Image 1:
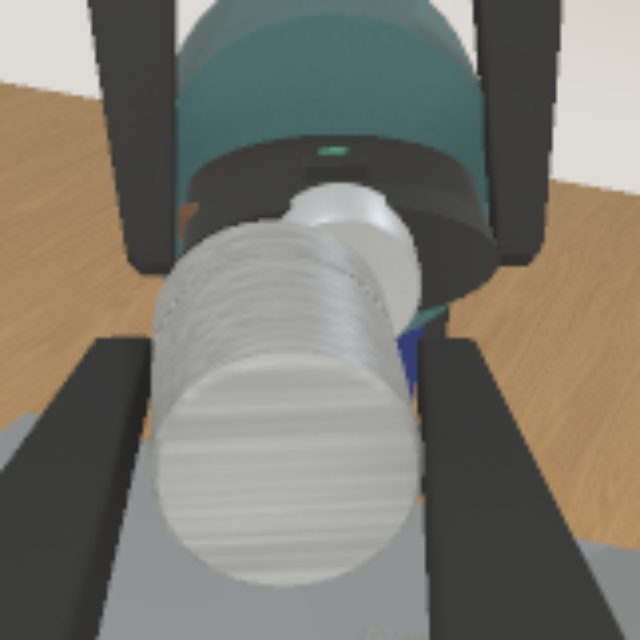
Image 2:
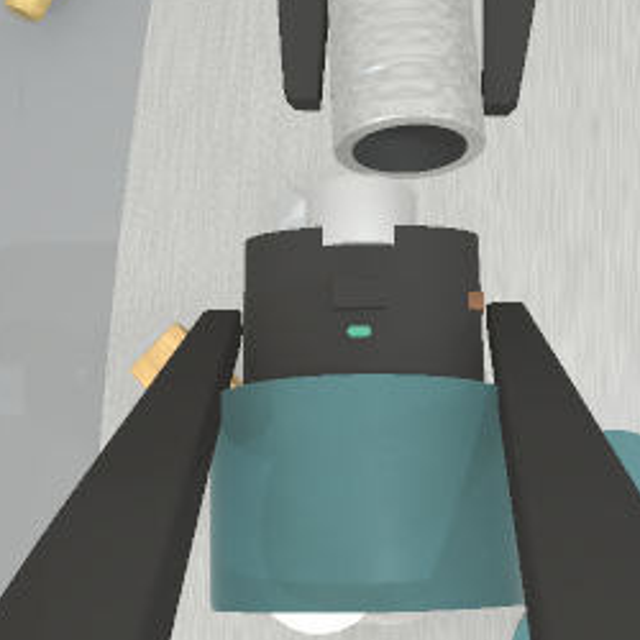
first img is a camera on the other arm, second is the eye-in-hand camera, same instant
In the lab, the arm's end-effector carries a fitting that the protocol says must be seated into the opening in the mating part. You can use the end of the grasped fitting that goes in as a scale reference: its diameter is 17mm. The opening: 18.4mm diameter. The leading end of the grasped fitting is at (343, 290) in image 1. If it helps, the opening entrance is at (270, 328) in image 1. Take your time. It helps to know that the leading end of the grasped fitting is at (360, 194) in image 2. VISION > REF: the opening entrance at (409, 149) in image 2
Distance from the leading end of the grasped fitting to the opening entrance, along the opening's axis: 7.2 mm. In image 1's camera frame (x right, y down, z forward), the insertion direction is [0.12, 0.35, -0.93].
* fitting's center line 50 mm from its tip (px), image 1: (325, 144)
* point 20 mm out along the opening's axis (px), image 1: (262, 250)
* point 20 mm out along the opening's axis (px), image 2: (418, 270)
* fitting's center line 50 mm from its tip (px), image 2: (366, 521)
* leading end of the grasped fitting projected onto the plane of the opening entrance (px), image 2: (358, 151)
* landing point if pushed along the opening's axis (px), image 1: (349, 319)
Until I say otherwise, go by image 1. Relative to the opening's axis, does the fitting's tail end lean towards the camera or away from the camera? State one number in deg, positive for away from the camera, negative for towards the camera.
2
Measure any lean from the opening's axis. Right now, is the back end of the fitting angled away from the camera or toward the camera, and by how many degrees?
Away from the camera, 2 degrees
